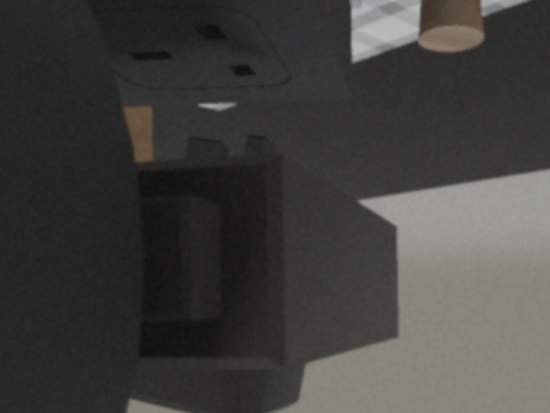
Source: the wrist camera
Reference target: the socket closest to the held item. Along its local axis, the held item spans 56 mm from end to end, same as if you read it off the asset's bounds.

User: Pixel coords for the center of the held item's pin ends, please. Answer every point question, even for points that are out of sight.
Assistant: [241, 146]

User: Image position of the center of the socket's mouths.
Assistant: [184, 54]

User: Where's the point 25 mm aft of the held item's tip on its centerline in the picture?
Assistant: [219, 257]

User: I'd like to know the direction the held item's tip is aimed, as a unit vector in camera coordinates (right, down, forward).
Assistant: [0.19, -0.98, -0.02]

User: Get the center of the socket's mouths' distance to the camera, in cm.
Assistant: 16.4 cm

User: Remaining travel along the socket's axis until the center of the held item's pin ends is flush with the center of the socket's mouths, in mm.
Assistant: 19.8 mm

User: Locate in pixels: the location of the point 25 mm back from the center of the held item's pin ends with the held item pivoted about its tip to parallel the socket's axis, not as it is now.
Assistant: [243, 259]

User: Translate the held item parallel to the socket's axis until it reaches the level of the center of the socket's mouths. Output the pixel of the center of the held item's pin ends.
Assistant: [239, 56]

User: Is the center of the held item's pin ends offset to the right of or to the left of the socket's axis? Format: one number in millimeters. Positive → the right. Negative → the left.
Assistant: 11.6

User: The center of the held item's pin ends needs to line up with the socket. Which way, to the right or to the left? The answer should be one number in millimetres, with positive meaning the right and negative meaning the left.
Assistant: -11.6

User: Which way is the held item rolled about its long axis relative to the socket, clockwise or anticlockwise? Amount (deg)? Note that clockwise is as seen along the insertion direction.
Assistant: 7 deg anticlockwise

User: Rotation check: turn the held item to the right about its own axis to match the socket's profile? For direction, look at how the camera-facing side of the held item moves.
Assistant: Yes

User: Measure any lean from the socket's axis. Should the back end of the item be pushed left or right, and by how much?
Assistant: Right, 11°

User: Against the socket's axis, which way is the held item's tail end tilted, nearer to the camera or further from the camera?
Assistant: Further

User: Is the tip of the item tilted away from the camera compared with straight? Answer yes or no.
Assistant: no
